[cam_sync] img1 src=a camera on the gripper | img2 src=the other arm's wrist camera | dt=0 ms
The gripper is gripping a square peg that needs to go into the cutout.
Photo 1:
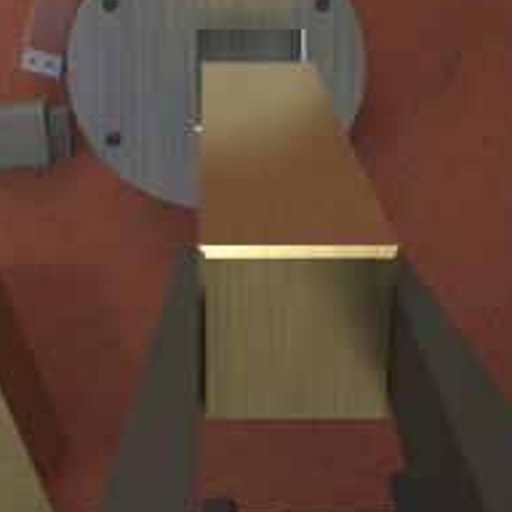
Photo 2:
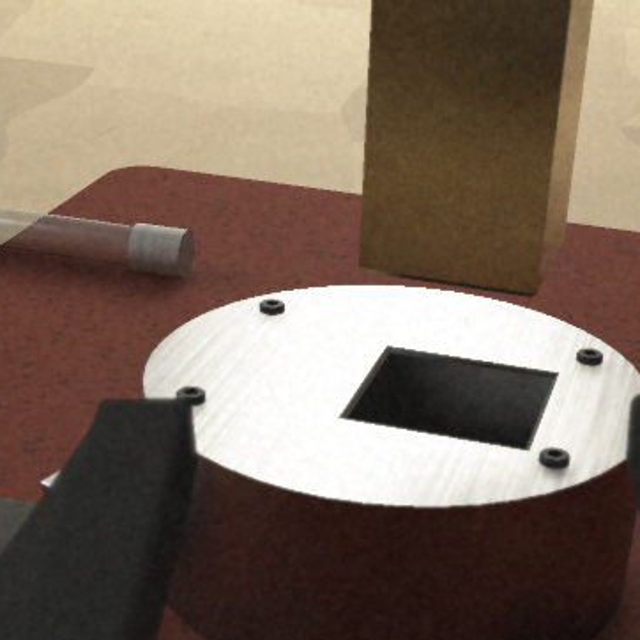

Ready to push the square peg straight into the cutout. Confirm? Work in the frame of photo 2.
Yes. It's lined up and straight, so guide it straight in.
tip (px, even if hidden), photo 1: (255, 112)
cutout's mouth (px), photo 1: (249, 80)
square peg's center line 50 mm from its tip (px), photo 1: (273, 206)
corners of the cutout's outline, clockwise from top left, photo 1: (198, 30), (302, 30), (299, 128), (198, 128)
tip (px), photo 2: (465, 257)
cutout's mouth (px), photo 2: (453, 394)
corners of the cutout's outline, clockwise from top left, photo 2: (390, 347), (553, 373), (524, 447), (344, 417)
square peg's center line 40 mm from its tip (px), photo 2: (486, 17)
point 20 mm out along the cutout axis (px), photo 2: (462, 291)
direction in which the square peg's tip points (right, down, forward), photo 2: [-0.06, 0.86, 0.51]
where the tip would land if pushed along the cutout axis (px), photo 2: (453, 394)
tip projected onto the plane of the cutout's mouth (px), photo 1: (249, 80)
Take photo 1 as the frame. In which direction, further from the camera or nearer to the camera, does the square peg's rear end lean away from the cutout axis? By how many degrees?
0.0 degrees
